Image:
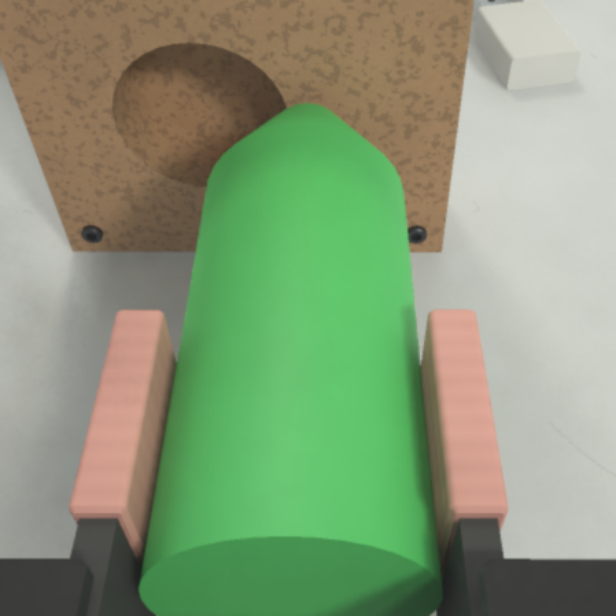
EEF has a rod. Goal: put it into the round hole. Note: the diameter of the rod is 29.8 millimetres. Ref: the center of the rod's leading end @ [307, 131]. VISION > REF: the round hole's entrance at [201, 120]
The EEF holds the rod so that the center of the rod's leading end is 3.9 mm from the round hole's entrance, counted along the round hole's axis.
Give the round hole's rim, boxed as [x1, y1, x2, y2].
[112, 43, 288, 186]

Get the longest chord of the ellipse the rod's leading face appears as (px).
68 px

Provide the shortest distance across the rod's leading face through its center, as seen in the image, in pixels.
55 px

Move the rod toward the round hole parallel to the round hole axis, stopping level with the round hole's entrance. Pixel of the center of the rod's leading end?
[308, 117]

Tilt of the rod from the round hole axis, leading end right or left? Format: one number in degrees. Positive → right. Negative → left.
-1.0

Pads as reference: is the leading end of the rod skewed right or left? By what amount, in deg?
0.0 degrees

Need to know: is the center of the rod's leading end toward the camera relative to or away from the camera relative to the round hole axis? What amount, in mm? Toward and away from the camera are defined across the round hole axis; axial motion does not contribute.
Toward, 4 mm

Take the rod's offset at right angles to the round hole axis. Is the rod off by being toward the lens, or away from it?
Toward the lens, 4 mm.
